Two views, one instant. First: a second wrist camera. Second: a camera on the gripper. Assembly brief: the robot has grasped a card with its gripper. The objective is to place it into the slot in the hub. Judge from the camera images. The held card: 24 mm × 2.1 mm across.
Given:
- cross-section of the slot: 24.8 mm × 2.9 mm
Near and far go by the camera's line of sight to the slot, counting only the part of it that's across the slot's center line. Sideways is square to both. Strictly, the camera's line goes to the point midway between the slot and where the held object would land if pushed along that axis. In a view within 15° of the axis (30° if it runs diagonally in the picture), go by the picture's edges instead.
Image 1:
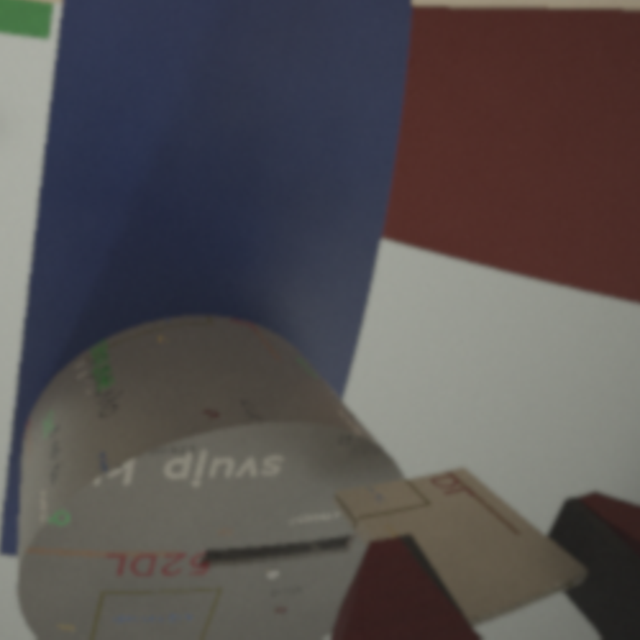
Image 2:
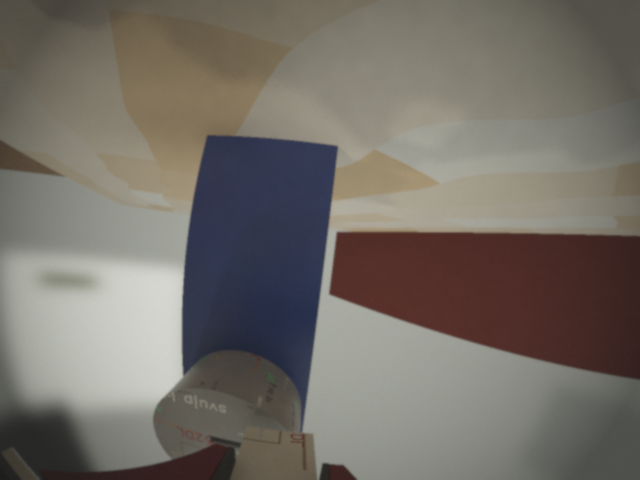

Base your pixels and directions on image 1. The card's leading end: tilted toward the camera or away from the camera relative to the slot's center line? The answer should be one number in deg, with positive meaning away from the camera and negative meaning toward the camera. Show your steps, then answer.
If it were straight, the card would be seen about 50° from end-on
It's seen about 49° from end-on
Its back end leans 50 - 49 = 1° toward the camera, so its leading end points away from the camera
Answer: +1

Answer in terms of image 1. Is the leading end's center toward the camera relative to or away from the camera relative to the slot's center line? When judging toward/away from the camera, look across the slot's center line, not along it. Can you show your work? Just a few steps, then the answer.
Image 1: leading end at (401, 484), slot at (280, 552)
Image 2: leading end at (279, 432), slot at (239, 445)
Let g be the gap along the axis, d the offset away from image 1's camera, and s the offset to the right in image 1
s ≈ 21.2 mm
In image 1 it looks -0.5 mm out along the axis: 0.76 g + 0.65 d - 0.08 s = -0.5
In image 2 it looks 12.3 mm across the axis (right is positive): 0.78 d + 0.63 s = 12.3
Solving: g = 2.7 mm, d = -1.4 mm
Answer: toward

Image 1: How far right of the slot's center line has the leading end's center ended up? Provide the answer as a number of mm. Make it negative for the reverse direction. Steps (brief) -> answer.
Leading end at (401, 484), slot at (280, 552)
Gap along the axis ≈ 2.8 mm
Pushed straight in, it lands at (393, 474)
Its miss has a component of 137.9 px right
Scale that way ≈ 6.5 px/mm
Offset = 137.9 / 6.5 = 21.2 mm
Answer: +21.2
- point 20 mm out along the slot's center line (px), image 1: (323, 639)
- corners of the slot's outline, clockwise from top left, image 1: (206, 552), (352, 537), (347, 549), (202, 564)
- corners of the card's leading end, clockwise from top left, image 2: (247, 425), (313, 433), (312, 437), (247, 429)
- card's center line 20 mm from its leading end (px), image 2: (275, 470)
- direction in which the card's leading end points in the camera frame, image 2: [-0.07, 0.07, 1.00]
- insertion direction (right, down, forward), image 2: [-0.05, 0.04, 1.00]
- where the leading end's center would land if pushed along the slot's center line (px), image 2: (280, 427)
